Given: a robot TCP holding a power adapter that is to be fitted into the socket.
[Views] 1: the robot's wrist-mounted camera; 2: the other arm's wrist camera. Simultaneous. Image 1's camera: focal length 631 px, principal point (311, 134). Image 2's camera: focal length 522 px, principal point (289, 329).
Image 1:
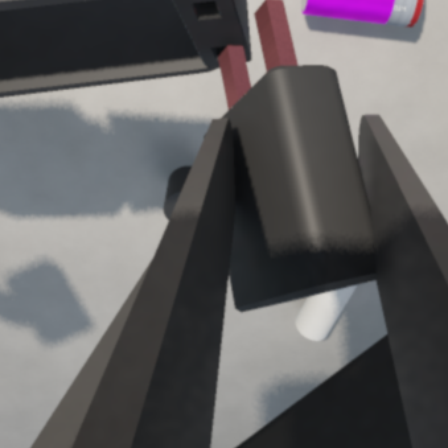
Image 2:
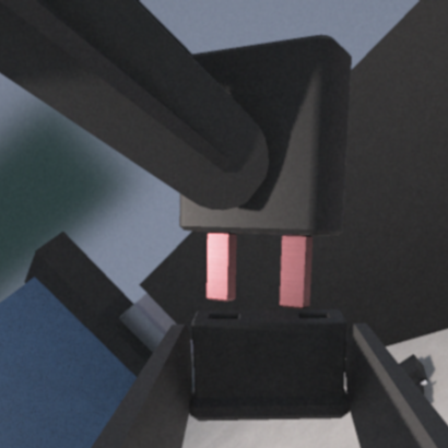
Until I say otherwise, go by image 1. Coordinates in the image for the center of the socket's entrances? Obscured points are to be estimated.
(216, 33)
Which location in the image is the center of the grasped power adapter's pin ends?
(247, 28)
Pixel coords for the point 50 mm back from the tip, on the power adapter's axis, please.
(294, 248)
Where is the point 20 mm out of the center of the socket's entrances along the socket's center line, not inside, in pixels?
(221, 115)
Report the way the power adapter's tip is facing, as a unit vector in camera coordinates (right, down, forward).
[-0.22, -0.94, 0.25]
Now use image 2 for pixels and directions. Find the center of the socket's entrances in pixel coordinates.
(269, 315)
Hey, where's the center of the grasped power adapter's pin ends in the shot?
(256, 303)
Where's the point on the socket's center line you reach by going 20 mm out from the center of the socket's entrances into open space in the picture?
(269, 233)
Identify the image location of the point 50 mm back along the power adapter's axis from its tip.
(262, 98)
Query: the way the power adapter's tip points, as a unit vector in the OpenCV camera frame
[-0.04, 0.99, 0.17]
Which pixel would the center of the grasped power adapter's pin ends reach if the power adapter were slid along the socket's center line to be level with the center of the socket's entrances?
(256, 308)
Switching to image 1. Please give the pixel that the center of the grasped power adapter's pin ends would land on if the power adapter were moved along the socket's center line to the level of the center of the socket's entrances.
(247, 23)
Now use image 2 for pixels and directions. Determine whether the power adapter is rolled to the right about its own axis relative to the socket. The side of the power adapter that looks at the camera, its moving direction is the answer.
no
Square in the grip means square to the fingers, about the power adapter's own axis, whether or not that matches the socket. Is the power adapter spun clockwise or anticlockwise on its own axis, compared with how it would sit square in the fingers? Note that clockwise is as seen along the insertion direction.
clockwise
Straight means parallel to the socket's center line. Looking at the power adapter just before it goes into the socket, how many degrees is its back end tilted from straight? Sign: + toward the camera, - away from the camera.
-6.7°
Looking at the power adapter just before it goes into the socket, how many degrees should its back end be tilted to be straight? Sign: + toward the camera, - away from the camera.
+6.7°
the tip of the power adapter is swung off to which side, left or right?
left
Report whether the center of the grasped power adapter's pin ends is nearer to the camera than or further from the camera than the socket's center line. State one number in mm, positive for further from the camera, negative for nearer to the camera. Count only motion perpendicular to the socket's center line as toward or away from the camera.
7.6
